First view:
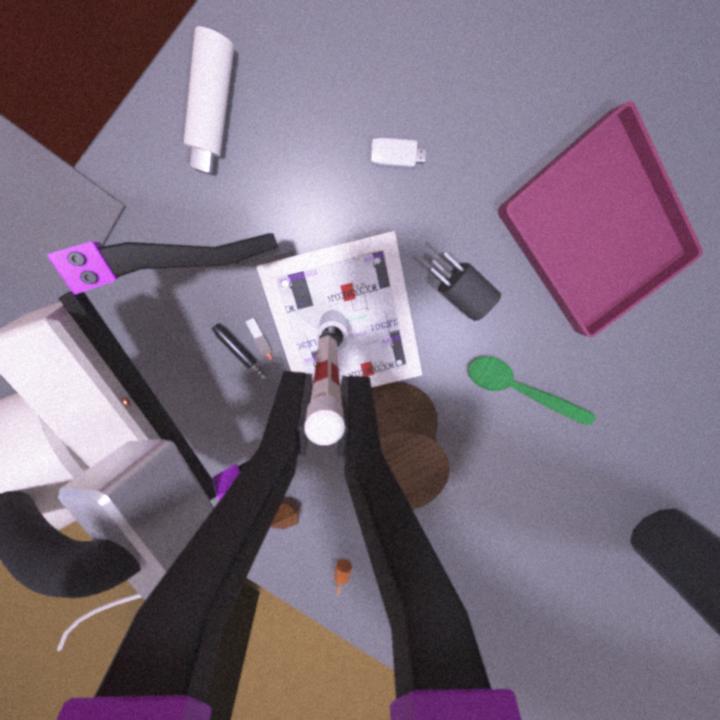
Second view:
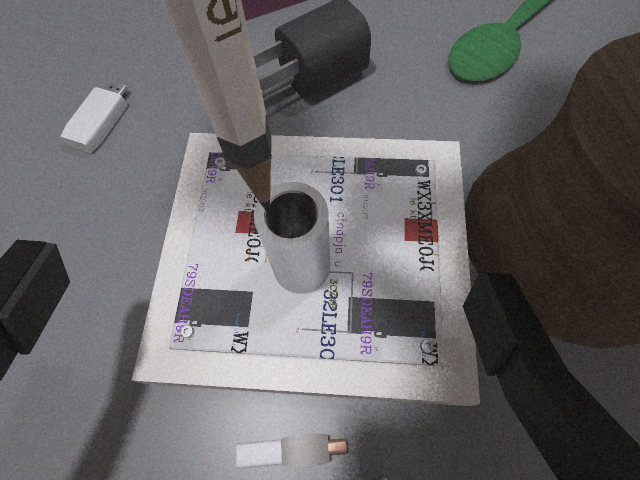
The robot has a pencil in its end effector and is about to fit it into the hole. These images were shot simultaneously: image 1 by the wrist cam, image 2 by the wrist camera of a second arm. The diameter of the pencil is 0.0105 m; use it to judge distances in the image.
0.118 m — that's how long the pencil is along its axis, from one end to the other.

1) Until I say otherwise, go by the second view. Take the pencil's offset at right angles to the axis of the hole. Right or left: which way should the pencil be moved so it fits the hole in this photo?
right
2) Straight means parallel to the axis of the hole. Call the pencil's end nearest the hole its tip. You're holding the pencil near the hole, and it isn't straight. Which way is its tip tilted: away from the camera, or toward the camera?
toward
